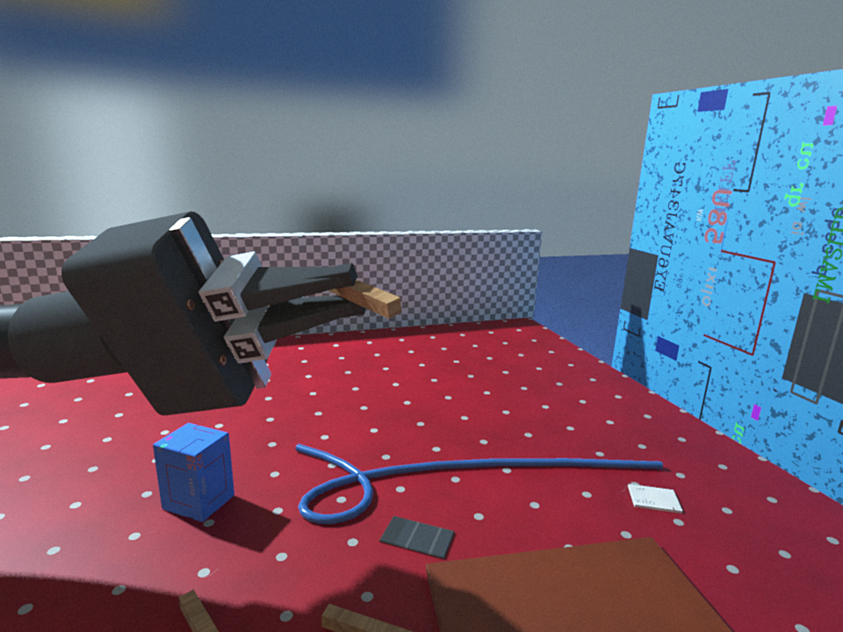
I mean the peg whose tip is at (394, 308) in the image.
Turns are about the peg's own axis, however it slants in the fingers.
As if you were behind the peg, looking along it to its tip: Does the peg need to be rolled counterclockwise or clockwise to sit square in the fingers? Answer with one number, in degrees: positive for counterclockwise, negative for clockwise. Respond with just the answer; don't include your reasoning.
-10
